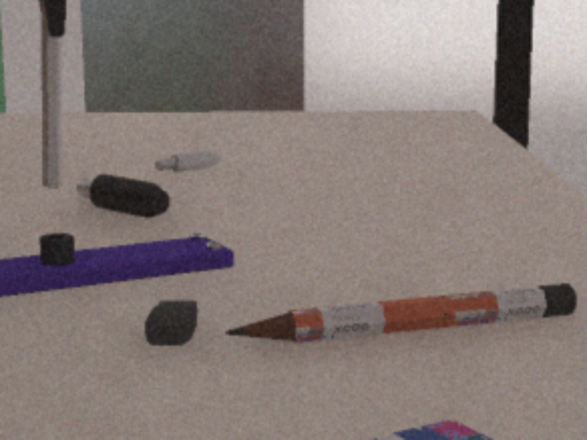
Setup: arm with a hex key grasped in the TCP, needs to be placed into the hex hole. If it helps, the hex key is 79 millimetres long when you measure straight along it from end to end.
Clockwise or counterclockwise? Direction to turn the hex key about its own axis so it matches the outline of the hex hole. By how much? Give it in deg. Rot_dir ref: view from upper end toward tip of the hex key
Unclear from this view: somewhere between 32.0° clockwise and 17.0° counterclockwise. A closer look or another angle would help.
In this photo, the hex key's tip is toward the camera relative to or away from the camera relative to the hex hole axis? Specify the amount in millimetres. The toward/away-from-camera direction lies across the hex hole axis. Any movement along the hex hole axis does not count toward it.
Unclear from this view: somewhere between 9 mm toward and 5 mm away. A closer look or another angle would help.
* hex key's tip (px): [51, 186]
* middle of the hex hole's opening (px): [56, 236]
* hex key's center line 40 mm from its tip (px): [51, 71]
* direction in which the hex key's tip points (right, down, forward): [-0.04, 0.97, 0.25]
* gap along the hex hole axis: 17 mm
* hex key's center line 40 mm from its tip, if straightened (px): [46, 71]
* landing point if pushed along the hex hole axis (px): [54, 235]
